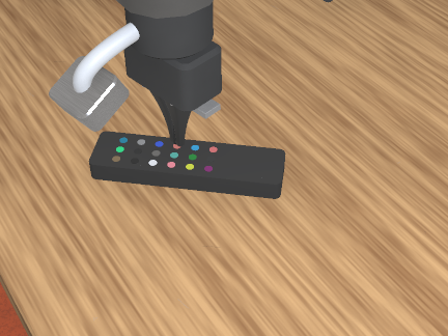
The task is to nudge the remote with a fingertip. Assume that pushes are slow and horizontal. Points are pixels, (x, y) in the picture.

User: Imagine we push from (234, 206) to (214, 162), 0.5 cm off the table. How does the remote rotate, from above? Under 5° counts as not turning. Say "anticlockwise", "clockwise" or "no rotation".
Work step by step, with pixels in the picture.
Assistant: In the picture, it goes mostly up.
The center of mass is at (188, 164).
The push's line passes right of the center of mass.
Pushing up, right of the center of mass, turns it counterclockwise.
Answer: anticlockwise
